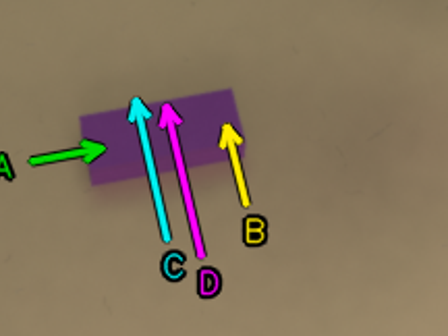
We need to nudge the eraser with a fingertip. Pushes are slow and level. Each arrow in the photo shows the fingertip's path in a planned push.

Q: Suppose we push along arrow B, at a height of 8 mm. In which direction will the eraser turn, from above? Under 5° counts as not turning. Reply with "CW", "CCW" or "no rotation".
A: CCW
